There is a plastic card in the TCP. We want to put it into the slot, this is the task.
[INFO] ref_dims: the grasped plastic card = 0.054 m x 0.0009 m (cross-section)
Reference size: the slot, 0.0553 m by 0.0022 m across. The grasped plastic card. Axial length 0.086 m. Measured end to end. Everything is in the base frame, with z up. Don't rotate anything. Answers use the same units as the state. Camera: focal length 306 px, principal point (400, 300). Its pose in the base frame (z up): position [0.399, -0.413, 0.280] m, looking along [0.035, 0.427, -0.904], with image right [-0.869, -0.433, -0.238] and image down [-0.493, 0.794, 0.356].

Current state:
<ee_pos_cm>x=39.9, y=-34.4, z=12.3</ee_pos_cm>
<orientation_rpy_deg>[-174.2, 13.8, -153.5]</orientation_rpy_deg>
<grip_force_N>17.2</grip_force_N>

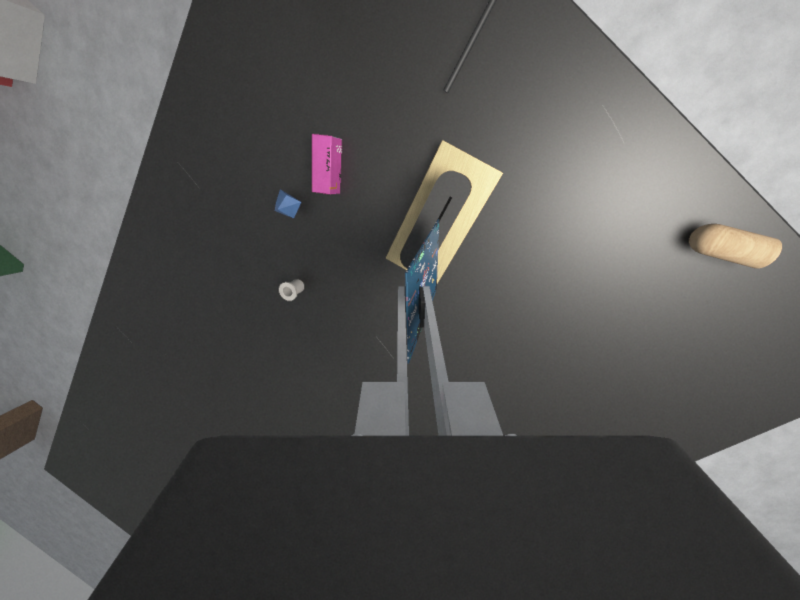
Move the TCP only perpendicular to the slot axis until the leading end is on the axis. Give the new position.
x=41.1, y=-35.5, z=12.3
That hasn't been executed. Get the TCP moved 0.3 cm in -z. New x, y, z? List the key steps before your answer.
Now at x=39.9, y=-34.4, z=12.3
Move by x=0.0, y=0.0, z=-0.3
x: 39.9 + 0.0 = 39.9
y: -34.4 + 0.0 = -34.4
z: 12.3 - 0.3 = 12.0
=> x=39.9, y=-34.4, z=12.0
